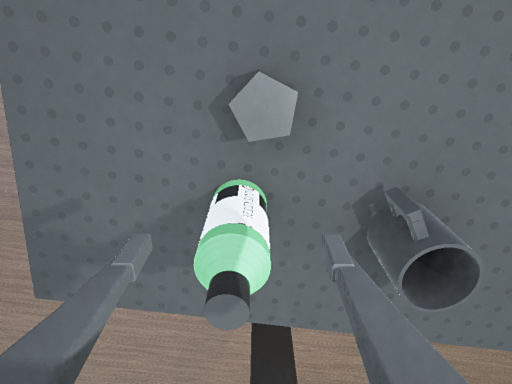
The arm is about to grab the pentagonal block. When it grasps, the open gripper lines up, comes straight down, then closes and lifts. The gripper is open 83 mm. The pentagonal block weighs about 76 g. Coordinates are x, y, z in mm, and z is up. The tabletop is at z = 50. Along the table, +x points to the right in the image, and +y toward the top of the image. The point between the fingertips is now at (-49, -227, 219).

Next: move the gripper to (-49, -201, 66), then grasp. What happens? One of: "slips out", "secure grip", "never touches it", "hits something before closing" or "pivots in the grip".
secure grip

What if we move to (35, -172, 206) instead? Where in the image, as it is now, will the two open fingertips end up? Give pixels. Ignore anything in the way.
(326, 124) and (506, 124)

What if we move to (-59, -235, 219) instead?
(133, 254) and (299, 255)

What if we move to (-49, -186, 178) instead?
(163, 140) and (312, 140)

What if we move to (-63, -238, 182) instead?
(148, 224) and (284, 225)
